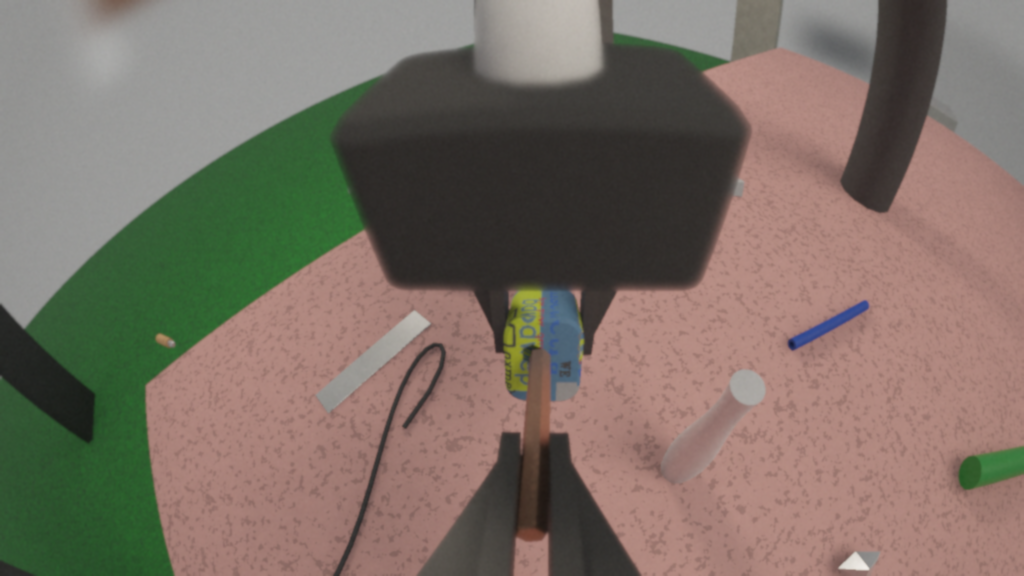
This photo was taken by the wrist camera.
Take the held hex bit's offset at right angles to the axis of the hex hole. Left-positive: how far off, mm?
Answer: -2.8 mm
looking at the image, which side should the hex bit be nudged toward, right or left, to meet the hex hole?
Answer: left
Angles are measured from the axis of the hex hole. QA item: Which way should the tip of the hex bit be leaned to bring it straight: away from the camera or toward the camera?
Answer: The tip should be leaned 3° away from the camera.
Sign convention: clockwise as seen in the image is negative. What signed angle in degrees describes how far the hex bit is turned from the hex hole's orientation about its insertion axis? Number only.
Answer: -16
